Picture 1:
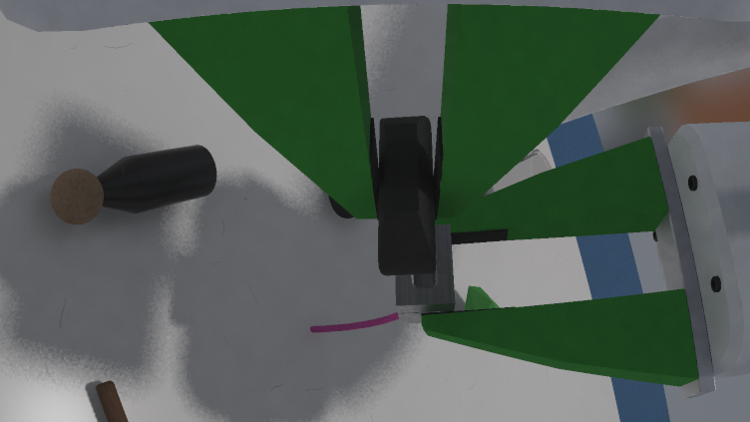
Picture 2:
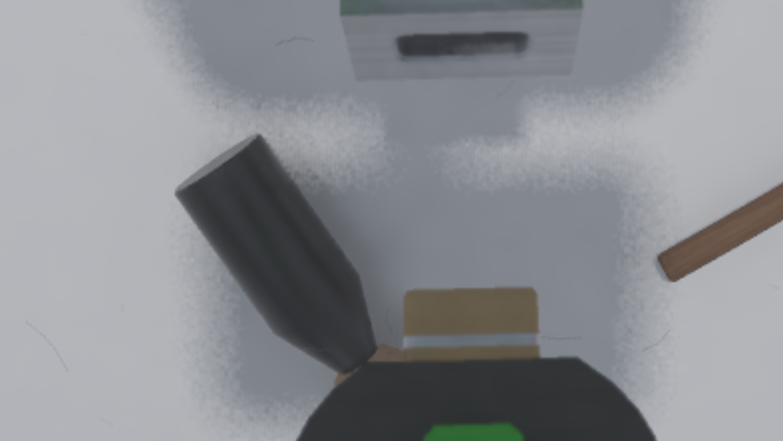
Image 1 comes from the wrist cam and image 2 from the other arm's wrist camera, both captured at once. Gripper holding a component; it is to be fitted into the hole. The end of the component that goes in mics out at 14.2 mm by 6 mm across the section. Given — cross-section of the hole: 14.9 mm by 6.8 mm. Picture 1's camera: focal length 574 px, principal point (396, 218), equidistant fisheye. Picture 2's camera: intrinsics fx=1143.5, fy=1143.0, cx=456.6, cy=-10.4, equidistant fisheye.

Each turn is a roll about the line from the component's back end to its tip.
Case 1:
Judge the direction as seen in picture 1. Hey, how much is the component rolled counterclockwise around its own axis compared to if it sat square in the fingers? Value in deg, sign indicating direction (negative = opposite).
0
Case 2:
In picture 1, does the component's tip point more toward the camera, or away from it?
Away
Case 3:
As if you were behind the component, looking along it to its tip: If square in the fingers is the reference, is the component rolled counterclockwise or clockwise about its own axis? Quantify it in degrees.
0°
